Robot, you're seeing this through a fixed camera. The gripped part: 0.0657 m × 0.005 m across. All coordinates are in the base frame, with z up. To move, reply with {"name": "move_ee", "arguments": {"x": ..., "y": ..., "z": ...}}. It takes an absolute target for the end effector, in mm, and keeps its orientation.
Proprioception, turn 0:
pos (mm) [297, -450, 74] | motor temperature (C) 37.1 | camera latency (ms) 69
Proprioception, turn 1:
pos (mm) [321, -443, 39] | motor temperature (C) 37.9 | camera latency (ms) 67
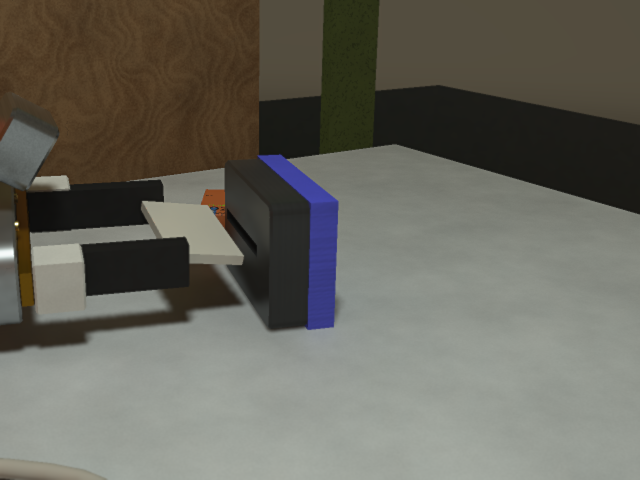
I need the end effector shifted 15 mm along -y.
{"name": "move_ee", "arguments": {"x": 321, "y": -458, "z": 39}}
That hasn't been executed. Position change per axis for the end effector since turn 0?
[24, 7, -35]
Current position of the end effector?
[321, -443, 39]
